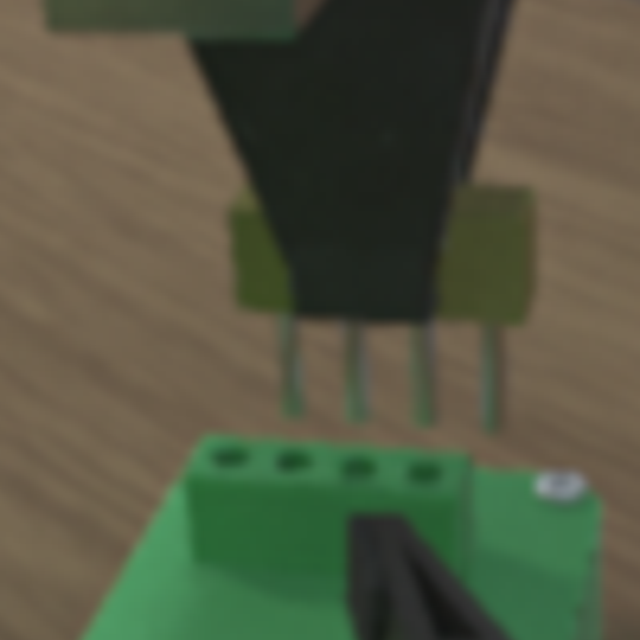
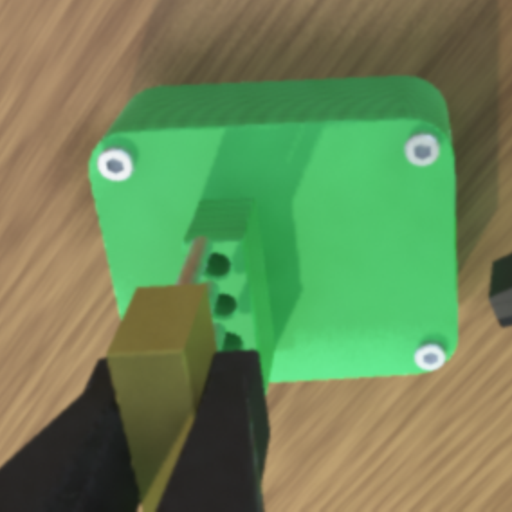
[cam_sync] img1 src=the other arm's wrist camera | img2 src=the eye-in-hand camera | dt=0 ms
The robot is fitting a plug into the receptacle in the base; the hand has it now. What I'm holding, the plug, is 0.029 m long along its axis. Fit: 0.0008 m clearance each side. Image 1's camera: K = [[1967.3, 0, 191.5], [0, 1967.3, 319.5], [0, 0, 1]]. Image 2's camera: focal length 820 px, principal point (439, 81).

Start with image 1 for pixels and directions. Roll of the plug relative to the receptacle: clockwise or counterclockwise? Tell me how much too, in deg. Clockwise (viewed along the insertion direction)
0 deg
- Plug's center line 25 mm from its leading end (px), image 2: (173, 435)
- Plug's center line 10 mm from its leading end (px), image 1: (388, 344)
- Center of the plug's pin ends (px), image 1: (393, 420)
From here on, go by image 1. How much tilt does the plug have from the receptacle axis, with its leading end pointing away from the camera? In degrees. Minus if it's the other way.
0
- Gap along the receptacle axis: 7 mm
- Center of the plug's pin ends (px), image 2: (212, 309)
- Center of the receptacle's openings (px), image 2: (225, 325)
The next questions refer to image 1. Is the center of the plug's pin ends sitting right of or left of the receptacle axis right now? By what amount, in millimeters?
Right, 8 mm
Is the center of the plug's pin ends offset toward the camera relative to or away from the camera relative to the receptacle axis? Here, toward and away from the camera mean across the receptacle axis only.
Toward
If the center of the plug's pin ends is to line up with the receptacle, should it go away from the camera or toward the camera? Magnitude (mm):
Away, 3 mm
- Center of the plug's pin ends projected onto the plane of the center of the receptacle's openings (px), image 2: (221, 283)
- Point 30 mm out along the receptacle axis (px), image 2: (183, 474)
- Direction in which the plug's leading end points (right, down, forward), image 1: [0.10, 0.89, 0.44]
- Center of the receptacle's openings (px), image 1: (326, 462)
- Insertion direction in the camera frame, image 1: [0.10, 0.89, 0.44]
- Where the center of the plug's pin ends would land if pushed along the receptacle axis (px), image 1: (396, 469)
